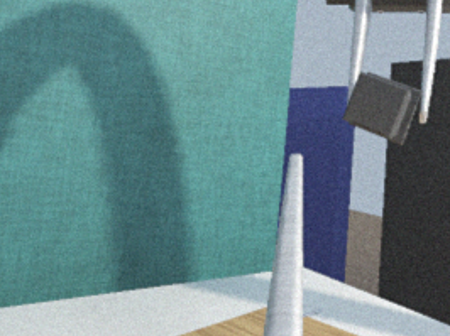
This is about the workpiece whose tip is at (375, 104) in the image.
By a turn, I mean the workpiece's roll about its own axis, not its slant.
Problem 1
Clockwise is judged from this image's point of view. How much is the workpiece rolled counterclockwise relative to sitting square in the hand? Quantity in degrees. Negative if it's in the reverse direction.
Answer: -17
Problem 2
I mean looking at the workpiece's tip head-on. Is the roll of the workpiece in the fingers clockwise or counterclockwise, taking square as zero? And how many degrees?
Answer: Clockwise, 17°
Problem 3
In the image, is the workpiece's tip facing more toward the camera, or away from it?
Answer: Toward
